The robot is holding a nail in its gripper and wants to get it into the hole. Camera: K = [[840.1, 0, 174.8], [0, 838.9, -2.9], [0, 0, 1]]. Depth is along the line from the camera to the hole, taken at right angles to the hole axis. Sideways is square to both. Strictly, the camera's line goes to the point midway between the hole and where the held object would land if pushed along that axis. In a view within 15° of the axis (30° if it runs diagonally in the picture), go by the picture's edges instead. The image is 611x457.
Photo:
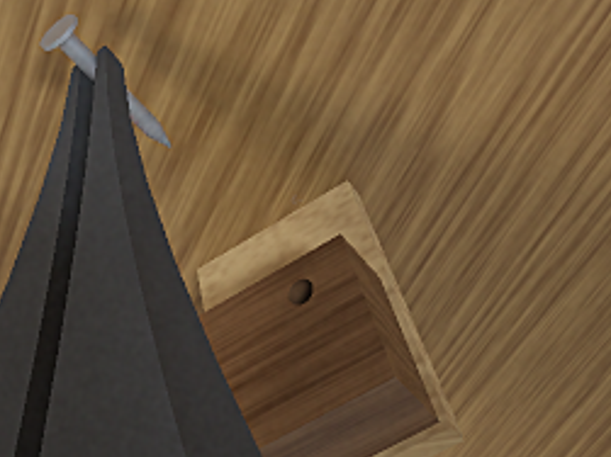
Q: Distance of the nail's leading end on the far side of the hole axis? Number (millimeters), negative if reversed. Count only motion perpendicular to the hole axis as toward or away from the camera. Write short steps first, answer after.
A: Tip at (170, 147), hole at (300, 292)
Gap along the axis ≈ 35.2 mm
Pushed straight in, it lands at (264, 242)
Its miss has a component of 60.5 px to the far side
Scale that way ≈ 3.53 px/mm
Offset = 60.5 / 3.53 = 17.1 mm
=> 17.1
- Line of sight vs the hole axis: 43 degrees
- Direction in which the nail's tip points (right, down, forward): [0.62, 0.70, 0.36]
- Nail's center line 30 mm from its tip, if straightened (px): (75, 49)
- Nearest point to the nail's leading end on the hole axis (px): (201, 192)
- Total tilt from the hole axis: 6 degrees
